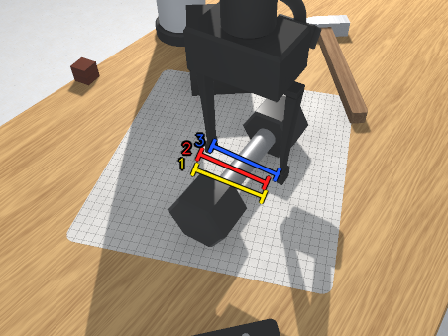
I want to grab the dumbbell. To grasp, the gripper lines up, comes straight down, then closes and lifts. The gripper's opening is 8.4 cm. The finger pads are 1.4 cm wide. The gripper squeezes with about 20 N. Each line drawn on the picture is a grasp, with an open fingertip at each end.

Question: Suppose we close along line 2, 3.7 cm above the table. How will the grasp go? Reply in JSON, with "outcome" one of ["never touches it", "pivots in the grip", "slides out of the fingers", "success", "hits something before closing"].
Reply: {"outcome": "slides out of the fingers"}
